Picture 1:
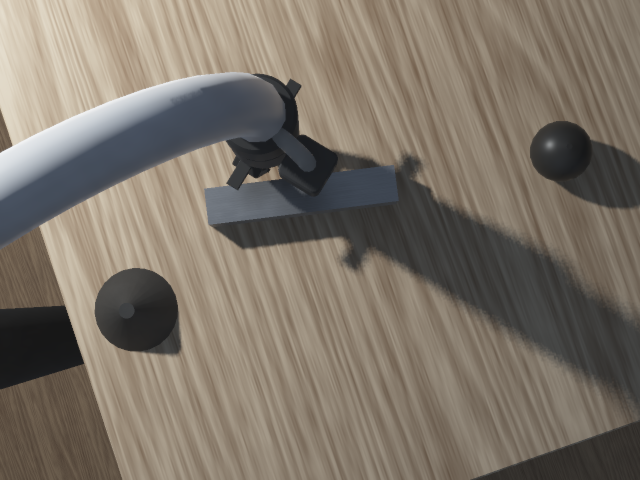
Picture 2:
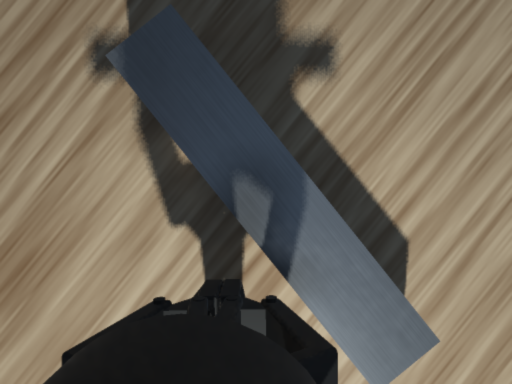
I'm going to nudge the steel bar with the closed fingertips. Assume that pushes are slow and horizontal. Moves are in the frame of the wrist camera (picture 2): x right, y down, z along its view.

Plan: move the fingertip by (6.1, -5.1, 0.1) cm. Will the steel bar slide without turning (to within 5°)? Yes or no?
No

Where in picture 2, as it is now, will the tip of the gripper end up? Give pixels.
(348, 201)

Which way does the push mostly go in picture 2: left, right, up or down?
right
